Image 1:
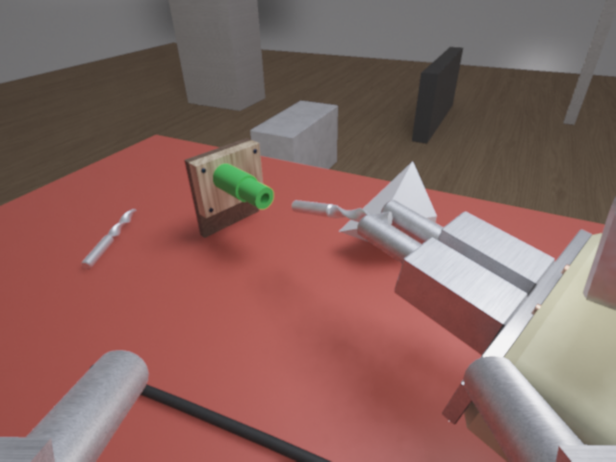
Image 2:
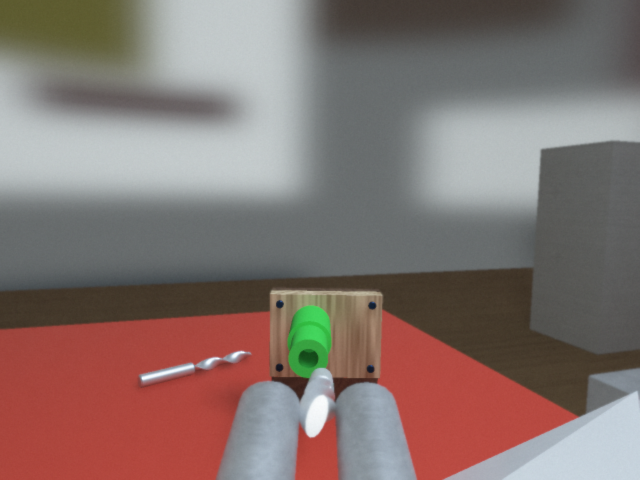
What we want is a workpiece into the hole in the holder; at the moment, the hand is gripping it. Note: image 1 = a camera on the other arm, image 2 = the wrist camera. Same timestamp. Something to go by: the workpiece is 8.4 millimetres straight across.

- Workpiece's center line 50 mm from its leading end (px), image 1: (347, 213)
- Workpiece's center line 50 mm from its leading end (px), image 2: (319, 396)
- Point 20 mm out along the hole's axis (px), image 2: (306, 376)
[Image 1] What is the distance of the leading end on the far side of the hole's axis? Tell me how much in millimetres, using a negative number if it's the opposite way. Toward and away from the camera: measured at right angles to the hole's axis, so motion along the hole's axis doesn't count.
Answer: 2.8
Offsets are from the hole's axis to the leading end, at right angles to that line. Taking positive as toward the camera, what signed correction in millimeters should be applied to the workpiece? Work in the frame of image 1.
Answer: +2.8 mm
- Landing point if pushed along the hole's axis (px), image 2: (321, 354)
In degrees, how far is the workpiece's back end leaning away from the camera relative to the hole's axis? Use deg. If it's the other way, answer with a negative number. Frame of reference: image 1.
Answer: -13
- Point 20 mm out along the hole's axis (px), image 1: (283, 208)
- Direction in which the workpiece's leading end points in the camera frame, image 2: [0.01, 0.21, 0.98]
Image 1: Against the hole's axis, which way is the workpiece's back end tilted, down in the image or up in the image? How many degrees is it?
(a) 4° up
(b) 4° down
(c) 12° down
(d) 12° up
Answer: d
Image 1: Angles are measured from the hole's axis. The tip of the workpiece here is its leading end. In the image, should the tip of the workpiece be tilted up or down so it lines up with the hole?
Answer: up
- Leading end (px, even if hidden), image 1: (295, 206)
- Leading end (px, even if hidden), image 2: (321, 379)
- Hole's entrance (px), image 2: (308, 358)
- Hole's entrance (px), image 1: (265, 198)
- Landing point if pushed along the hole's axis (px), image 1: (270, 193)
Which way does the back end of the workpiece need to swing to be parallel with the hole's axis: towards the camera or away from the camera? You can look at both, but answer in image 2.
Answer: Away
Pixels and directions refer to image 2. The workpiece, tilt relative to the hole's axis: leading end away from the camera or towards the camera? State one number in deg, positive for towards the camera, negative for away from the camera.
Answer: -17
